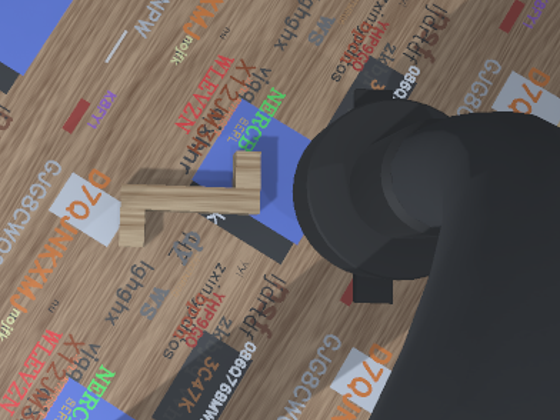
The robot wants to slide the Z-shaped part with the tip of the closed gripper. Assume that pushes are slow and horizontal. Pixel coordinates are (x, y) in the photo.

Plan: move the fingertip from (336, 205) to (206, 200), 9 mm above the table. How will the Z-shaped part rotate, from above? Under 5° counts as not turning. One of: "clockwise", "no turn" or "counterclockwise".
no turn
